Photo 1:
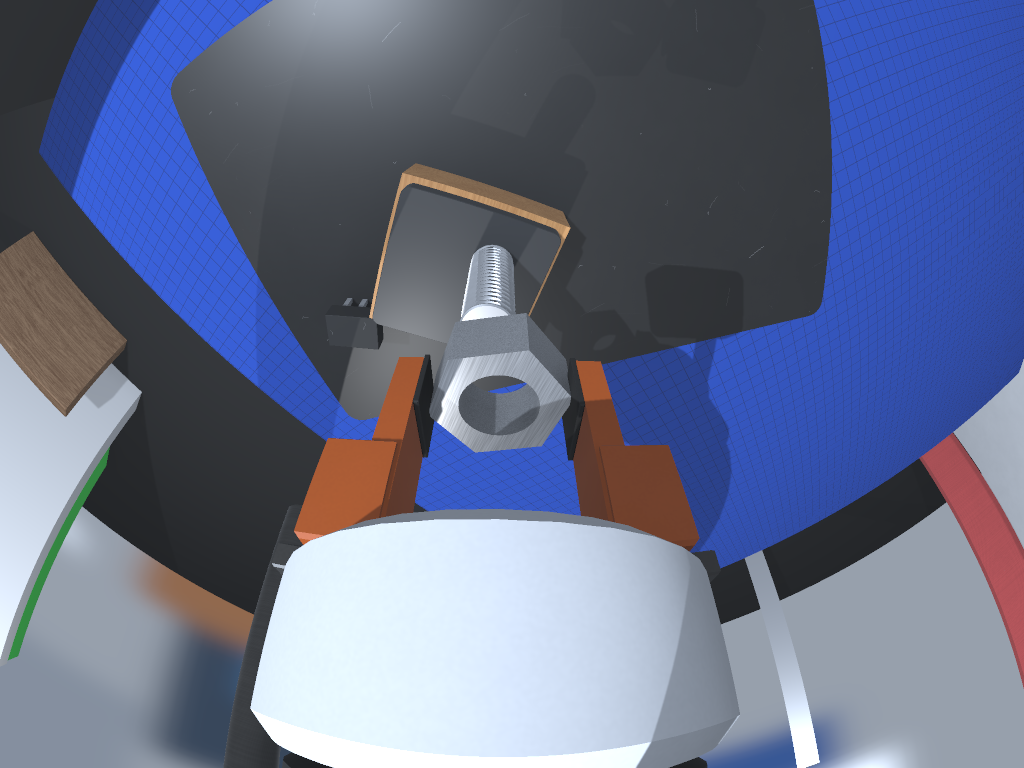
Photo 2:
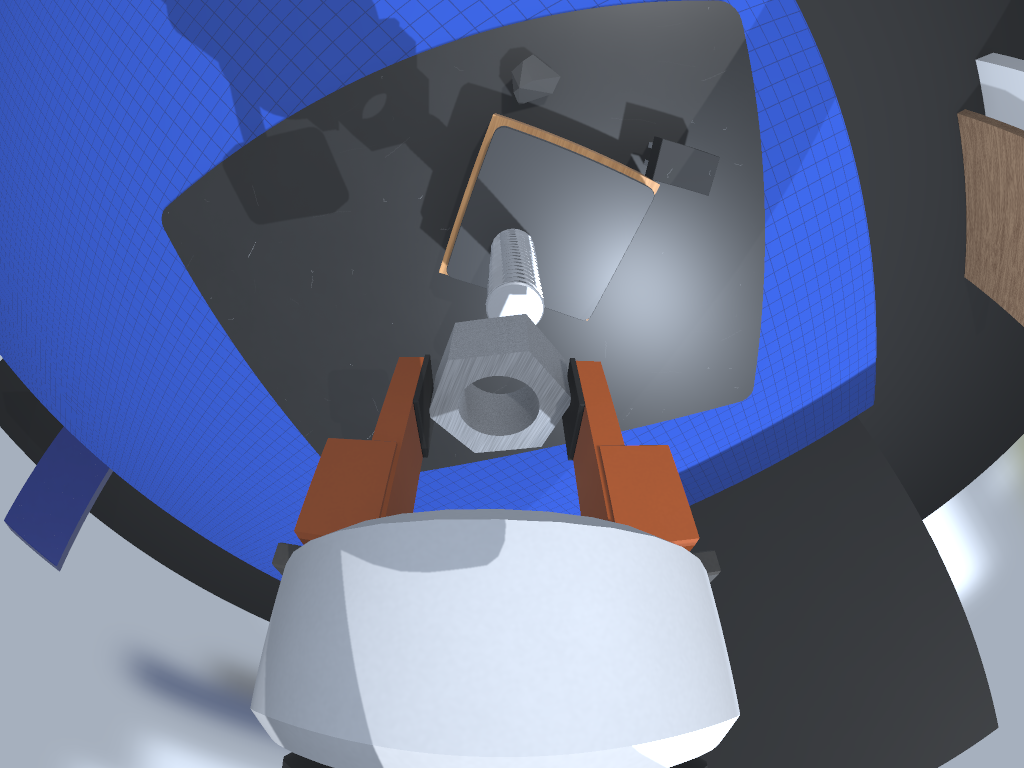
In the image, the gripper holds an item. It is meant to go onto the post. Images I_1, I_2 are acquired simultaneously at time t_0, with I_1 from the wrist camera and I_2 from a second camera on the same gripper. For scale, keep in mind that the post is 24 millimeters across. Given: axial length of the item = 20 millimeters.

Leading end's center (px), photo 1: (499, 366)
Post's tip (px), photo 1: (487, 329)
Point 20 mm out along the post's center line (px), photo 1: (485, 358)
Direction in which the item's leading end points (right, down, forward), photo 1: [-0.01, -0.64, 0.77]
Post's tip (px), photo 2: (515, 309)
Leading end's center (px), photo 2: (499, 366)
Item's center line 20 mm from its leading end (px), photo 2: (498, 407)
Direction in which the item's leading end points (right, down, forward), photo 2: [-0.01, -0.64, 0.77]
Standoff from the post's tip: 31.1 mm
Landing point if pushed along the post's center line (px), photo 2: (500, 319)
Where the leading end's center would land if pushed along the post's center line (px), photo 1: (501, 319)
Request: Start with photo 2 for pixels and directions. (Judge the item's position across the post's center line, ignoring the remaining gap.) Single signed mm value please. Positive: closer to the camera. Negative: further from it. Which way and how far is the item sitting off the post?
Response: -4.8
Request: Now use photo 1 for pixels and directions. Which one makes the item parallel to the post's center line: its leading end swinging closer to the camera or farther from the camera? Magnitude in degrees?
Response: 0°
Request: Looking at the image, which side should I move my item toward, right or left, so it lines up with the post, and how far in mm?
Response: Left, 5.3 mm
